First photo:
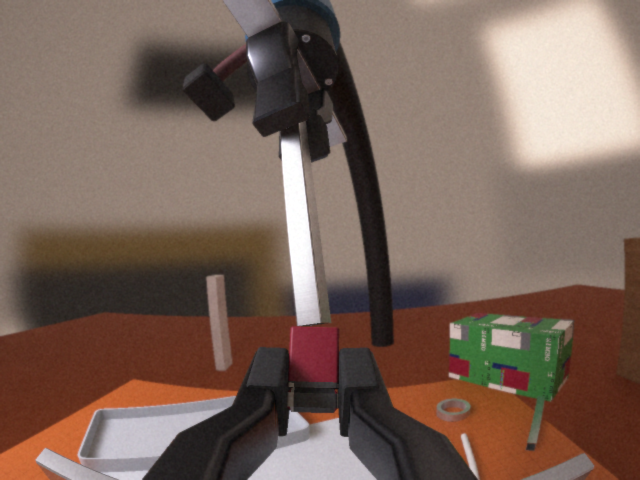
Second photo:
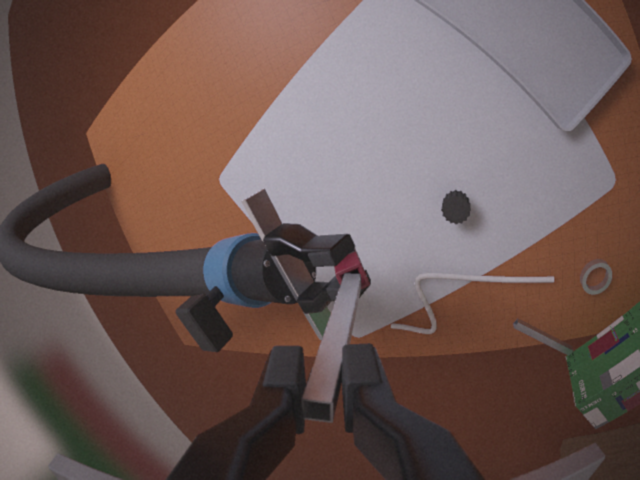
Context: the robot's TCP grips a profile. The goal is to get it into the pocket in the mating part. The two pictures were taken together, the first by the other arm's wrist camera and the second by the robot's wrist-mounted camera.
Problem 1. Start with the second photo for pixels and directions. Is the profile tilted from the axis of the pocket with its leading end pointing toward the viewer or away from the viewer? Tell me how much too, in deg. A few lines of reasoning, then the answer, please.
Leading end at [352, 281]
50 mm back along its center line: [341, 325]
If it were straight, that would be at [365, 330]
The difference has a component of 9.7 px toward the viewer
At about 1.77 px/mm, that's 9.7 / 1.77 = 5.5 mm
Its rear end leans asin(5.5 / 50) = 6° that way, so its leading end points away from the viewer
Answer: 6° away

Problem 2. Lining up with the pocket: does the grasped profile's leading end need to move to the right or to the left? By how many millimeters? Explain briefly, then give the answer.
Leading end at [352, 281], pocket at [352, 279]
Gap along the axis ≈ 2.8 mm
Pushed straight in, it lands at [351, 279]
Its miss has a component of 0.9 px to the left
Scale that way ≈ 1.66 px/mm
Offset = 0.9 / 1.66 = 0.5 mm
Answer: 0.5 mm right

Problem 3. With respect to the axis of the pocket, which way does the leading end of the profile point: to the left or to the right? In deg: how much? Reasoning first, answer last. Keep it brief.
Leading end at [352, 281]
50 mm back along its center line: [341, 325]
If it were straight, that would be at [365, 330]
The difference has a component of 22.4 px to the left
At about 2.22 px/mm, that's 22.4 / 2.22 = 10.1 mm
Its rear end leans asin(10.1 / 50) = 12° that way, so its leading end points to the right
Answer: 12° right

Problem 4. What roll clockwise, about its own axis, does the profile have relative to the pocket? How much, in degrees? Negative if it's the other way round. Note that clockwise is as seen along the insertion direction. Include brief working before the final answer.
Across its leading end, its midline runs from [344, 281] to [360, 281]
Matched to the pocket, that would run from [344, 284] to [360, 279]
So it's rolled about 22° clockwise
Answer: 22

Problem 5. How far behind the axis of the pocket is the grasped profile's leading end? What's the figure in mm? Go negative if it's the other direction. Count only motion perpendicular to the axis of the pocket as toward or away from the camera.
-0.4

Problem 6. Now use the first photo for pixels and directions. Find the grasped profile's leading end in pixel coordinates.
[314, 324]

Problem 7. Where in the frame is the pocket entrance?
[315, 332]

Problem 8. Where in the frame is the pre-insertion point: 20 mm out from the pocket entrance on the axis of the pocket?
[317, 282]

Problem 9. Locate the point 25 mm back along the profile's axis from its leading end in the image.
[307, 259]

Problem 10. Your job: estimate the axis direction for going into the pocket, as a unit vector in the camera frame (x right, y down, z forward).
[-0.02, 0.87, -0.49]

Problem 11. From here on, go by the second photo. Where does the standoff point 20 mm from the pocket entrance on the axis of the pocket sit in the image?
[357, 296]

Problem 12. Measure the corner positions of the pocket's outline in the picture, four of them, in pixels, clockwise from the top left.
[341, 276], [357, 269], [364, 283], [348, 289]

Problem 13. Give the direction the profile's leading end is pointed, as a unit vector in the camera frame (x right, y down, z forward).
[0.20, -0.27, 0.94]

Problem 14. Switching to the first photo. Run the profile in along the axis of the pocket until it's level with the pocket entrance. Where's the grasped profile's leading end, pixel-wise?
[314, 331]

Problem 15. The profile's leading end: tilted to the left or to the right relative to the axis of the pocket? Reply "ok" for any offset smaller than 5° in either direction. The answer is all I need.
right
